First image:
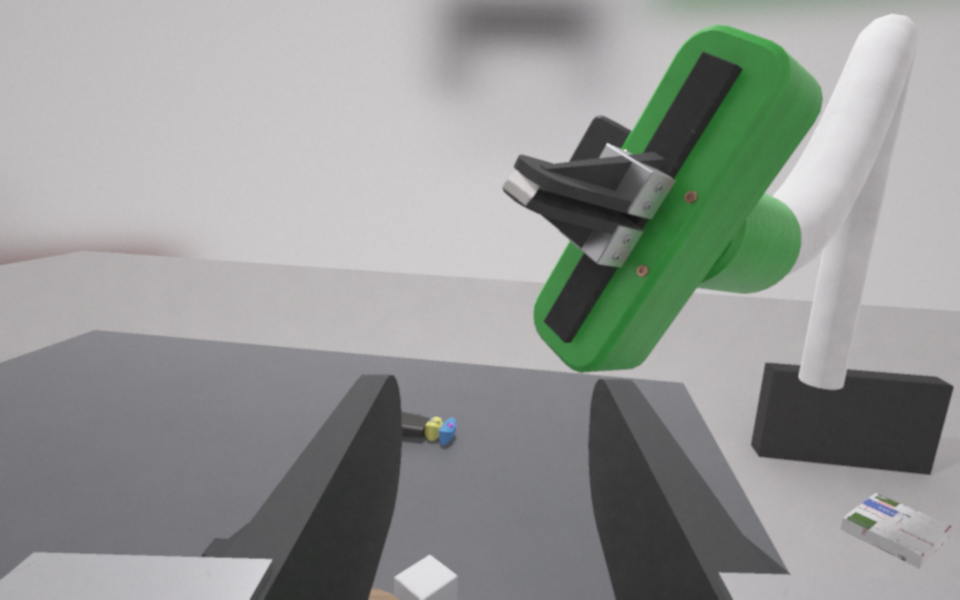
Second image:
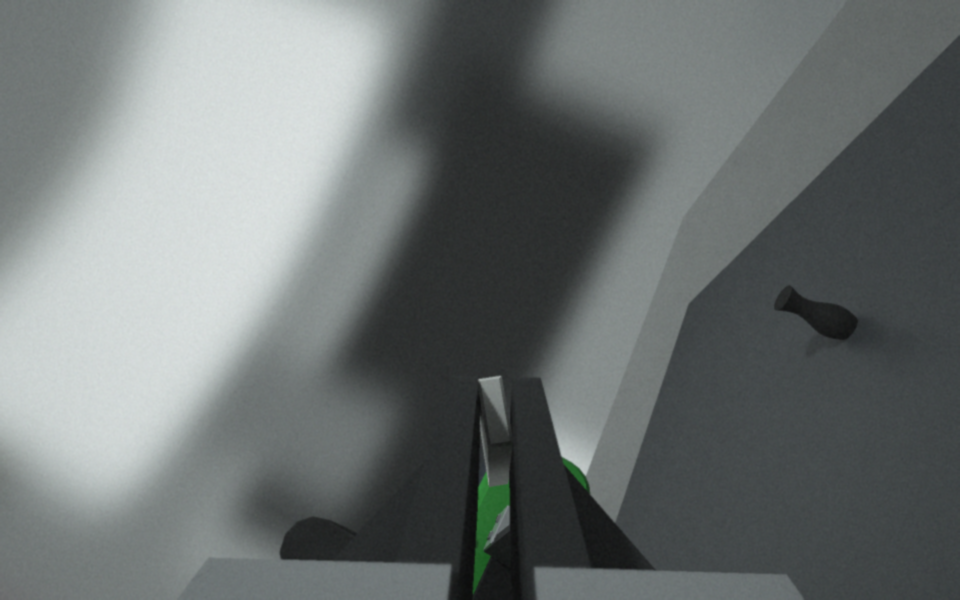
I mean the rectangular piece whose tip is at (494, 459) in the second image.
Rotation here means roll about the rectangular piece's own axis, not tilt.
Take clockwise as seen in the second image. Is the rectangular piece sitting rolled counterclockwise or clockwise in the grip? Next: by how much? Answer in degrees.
10° counterclockwise

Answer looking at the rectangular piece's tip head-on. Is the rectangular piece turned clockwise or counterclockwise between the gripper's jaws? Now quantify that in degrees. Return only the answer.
10° clockwise
